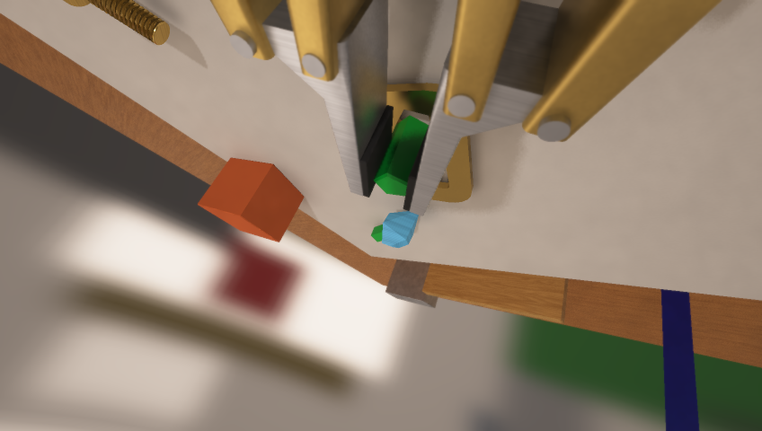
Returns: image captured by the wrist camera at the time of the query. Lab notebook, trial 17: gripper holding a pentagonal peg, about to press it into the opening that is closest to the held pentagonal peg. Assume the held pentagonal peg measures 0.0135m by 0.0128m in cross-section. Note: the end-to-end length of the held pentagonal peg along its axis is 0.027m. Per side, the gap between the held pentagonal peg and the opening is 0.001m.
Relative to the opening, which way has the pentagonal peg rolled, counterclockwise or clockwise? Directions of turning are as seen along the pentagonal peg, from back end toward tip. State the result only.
Clockwise
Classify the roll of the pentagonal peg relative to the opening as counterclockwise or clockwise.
Clockwise
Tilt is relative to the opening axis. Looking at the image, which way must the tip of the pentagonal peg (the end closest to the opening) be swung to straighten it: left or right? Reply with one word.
right
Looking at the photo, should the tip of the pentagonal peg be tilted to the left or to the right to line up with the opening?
To the right.
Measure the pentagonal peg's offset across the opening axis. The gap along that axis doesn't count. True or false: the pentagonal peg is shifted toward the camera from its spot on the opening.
True
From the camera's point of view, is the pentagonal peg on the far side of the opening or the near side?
The near side
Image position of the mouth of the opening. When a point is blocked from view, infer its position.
(414, 125)
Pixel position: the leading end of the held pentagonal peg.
(414, 128)
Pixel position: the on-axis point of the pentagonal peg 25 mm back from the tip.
(393, 182)
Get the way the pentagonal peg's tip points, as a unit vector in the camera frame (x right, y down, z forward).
[0.32, -0.86, 0.38]
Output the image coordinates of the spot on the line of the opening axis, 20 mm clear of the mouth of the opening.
(398, 164)
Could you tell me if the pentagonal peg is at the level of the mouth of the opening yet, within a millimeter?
No
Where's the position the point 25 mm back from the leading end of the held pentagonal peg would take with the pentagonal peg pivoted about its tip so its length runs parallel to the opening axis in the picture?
(392, 181)
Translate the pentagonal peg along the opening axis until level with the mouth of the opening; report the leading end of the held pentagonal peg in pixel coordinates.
(418, 118)
